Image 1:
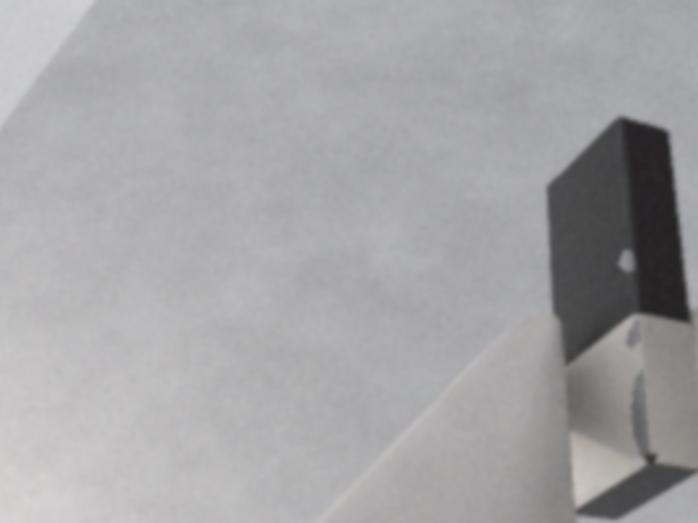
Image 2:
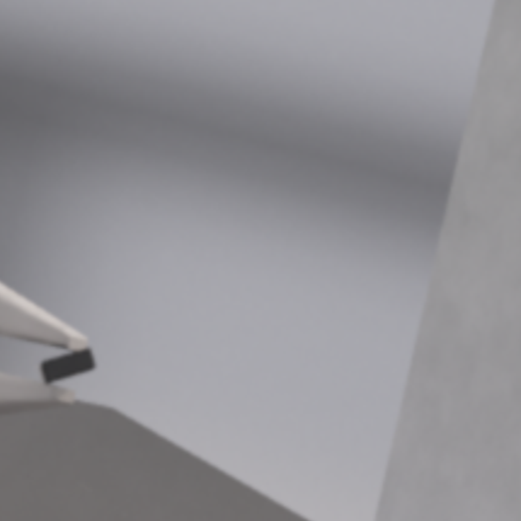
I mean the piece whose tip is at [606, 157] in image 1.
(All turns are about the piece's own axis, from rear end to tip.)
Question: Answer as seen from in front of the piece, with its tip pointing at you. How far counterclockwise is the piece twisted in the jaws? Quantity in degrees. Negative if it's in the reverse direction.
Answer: 30

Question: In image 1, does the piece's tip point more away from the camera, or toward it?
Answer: Away

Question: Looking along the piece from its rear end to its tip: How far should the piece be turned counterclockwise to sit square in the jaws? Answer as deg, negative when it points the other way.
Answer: 30

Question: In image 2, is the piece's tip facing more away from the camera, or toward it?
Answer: Toward
